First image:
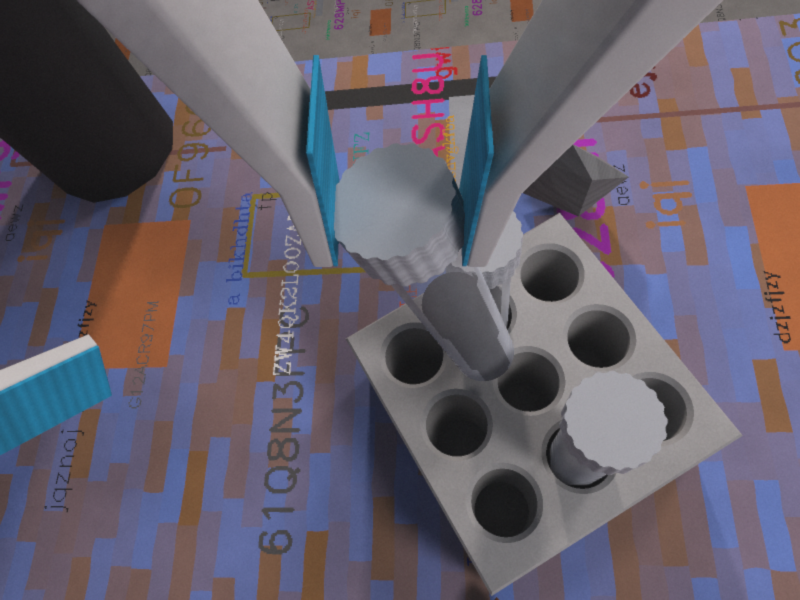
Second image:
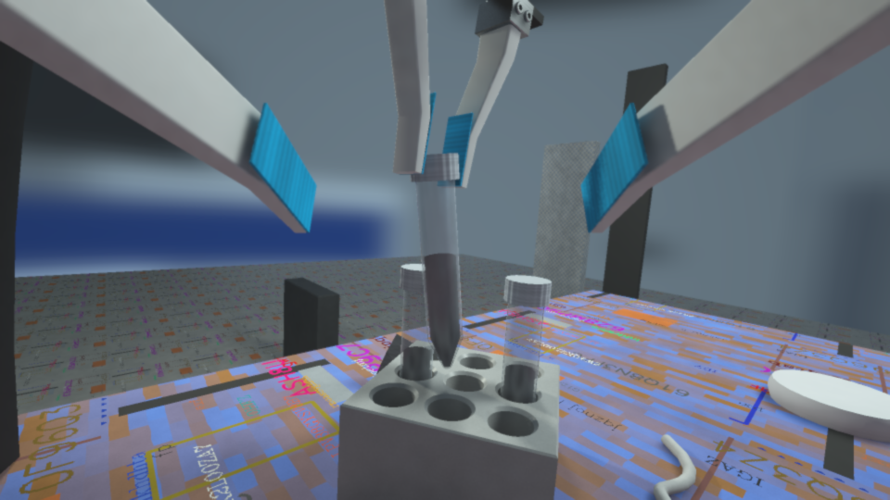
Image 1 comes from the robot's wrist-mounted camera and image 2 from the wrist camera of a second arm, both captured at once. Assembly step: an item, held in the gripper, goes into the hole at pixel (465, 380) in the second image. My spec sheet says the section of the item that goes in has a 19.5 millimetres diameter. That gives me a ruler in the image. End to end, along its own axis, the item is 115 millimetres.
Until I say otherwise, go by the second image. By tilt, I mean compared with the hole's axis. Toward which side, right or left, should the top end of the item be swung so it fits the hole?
right

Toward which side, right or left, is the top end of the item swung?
left

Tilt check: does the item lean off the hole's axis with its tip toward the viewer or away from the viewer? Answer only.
Away

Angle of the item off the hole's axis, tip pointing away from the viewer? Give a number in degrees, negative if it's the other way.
7

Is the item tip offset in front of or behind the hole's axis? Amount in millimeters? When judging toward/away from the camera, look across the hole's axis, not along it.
7.4 mm in front

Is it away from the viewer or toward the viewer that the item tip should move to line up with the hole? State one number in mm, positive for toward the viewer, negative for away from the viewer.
-7.4

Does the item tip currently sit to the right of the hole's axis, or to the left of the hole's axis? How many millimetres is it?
10.7 mm left

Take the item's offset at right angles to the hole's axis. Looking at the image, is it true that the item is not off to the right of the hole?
Yes
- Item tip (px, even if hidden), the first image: (492, 366)
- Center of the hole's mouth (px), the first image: (528, 380)
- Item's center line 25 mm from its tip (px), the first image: (479, 345)
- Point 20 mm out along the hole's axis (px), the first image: (532, 365)
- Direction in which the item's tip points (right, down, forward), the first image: [0.30, 0.36, 0.88]
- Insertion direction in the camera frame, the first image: [0.14, 0.37, 0.92]
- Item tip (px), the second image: (447, 366)
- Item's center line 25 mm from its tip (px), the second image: (444, 325)
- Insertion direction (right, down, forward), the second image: [-0.06, 0.99, 0.12]
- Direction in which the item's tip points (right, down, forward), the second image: [0.06, 0.97, 0.23]
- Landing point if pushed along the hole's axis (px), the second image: (446, 385)
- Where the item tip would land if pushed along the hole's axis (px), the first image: (492, 374)

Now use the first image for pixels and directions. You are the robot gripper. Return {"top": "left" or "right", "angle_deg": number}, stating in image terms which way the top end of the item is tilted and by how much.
{"top": "left", "angle_deg": 9}

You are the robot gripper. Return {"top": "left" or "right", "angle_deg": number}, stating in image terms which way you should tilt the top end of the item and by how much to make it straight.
{"top": "right", "angle_deg": 9}
